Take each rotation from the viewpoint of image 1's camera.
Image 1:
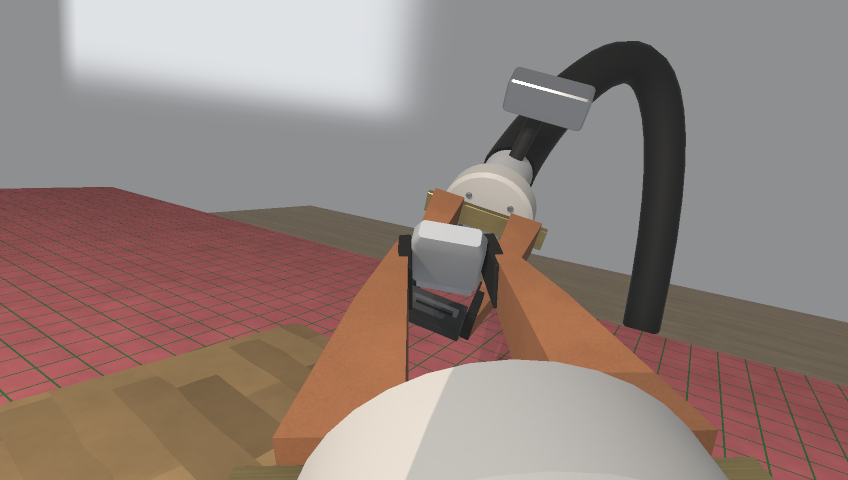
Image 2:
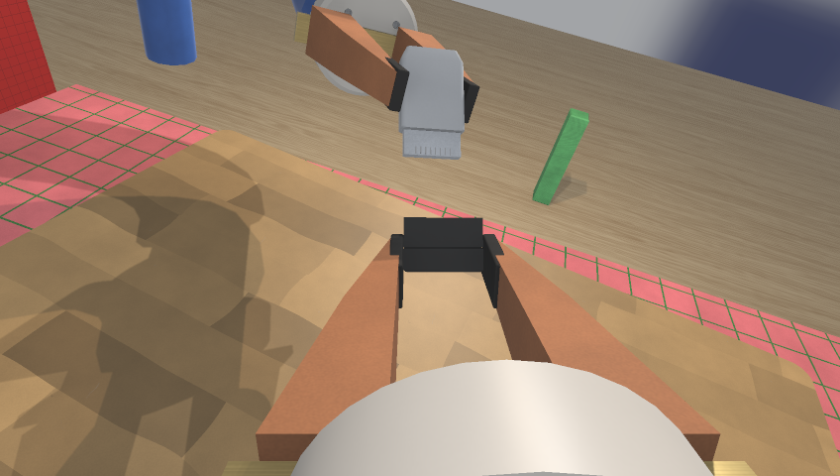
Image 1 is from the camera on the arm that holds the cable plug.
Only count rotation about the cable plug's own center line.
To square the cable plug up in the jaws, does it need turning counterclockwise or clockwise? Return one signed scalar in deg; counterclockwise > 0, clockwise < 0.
12.7
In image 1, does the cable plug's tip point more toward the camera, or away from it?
away
